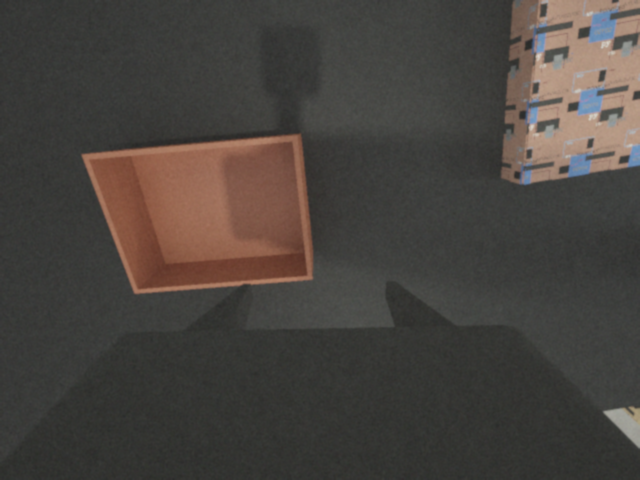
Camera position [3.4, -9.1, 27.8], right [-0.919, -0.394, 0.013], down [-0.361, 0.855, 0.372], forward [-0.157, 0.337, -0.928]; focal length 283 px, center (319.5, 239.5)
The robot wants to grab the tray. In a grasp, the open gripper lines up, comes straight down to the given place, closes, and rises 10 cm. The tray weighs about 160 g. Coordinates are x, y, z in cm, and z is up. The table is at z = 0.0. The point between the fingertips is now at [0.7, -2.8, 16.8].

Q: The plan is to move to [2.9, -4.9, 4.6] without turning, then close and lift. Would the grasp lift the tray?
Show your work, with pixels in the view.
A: Open fingertips: [265, 181] and [338, 179]
Their height above the table: 4.6 cm
Way in: clear.
The fingers overlap it by 0.9 cm from their tips.
Width at the pads: 0.4 cm
Once gripped, the pads press on it head-on.
Weight: about 160 g
Center of mass: [220, 210], 8.3 cm horizontally from the middle of where it's gripped
The pads can hold that.
Answer: Yes

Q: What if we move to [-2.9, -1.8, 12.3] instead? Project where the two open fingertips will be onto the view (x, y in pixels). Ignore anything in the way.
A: [316, 284] and [411, 282]

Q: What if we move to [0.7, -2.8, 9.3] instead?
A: [274, 232] and [361, 231]
